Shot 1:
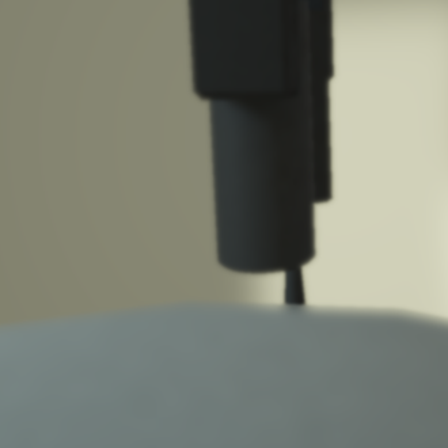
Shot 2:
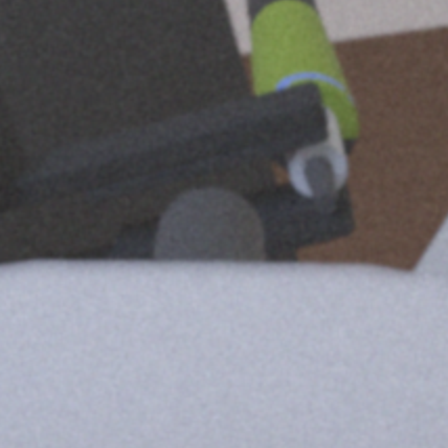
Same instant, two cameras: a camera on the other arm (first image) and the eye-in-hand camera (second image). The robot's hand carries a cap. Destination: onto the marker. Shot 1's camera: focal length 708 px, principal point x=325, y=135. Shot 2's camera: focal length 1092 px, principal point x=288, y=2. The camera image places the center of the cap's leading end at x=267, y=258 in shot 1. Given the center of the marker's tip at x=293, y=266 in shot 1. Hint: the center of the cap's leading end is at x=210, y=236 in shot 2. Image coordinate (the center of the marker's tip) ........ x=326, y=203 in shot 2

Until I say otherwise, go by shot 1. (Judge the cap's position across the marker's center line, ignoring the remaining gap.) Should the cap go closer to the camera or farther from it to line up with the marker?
Farther
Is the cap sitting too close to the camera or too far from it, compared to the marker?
Too close
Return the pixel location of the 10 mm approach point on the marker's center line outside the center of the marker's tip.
x=291, y=194
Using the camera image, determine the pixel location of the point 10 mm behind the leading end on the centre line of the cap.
x=263, y=174
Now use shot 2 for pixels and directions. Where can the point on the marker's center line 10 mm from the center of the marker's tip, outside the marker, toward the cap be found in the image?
x=334, y=240
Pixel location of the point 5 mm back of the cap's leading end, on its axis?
x=209, y=256
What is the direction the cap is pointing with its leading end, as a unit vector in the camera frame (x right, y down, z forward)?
[-0.05, -0.21, 0.98]
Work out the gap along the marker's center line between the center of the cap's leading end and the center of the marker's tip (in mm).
5.5 mm
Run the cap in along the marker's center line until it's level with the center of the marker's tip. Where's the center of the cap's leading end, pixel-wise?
x=211, y=216
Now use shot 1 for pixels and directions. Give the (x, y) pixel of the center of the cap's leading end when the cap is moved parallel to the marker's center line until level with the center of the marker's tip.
x=268, y=303
